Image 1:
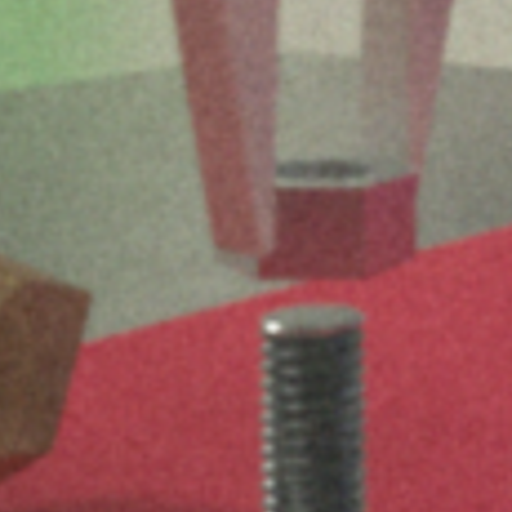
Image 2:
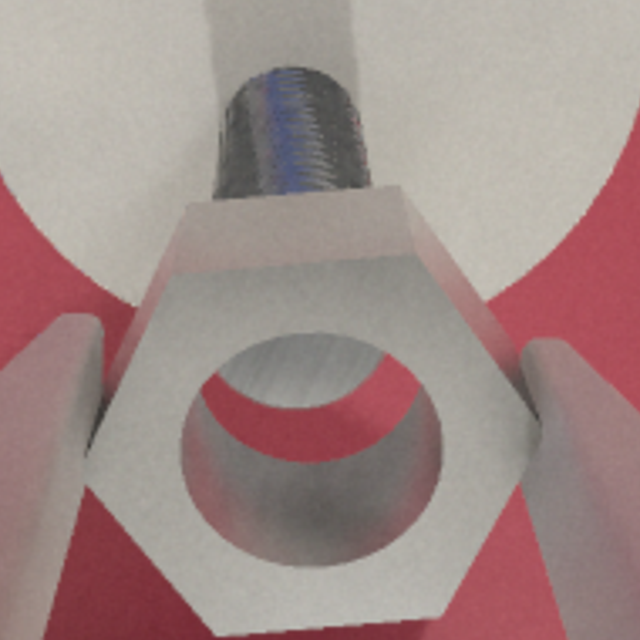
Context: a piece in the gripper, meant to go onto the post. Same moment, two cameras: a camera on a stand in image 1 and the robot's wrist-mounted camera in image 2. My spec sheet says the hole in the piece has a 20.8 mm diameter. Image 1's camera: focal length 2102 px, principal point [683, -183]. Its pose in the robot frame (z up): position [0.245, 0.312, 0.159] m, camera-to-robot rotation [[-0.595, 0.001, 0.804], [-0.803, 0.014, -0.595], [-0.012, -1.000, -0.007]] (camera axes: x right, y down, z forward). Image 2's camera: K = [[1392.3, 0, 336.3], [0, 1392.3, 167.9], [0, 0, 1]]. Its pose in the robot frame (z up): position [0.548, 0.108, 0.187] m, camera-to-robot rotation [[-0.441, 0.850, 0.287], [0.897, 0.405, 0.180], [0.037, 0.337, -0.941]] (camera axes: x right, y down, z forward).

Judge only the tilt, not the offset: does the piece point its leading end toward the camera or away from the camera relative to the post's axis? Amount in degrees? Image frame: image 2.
2 degrees away

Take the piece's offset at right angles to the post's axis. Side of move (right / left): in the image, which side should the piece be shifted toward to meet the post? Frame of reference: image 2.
Left

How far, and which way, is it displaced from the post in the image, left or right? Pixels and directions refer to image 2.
1.2 mm right

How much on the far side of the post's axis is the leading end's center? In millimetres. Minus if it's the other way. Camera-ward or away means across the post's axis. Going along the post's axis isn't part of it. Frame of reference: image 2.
-1.8
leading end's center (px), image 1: [315, 261]
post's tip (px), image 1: [312, 315]
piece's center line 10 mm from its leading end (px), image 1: [316, 207]
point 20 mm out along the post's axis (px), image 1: [310, 209]
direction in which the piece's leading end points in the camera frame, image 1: [-0.03, 1.00, 0.02]
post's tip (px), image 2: [295, 326]
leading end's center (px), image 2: [309, 360]
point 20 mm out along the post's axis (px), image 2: [298, 431]
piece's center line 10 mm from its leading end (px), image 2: [311, 412]
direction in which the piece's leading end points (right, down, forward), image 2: [-0.03, -0.30, 0.95]
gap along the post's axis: 10.7 mm
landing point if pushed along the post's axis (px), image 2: [307, 309]
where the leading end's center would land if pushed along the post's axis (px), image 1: [316, 318]
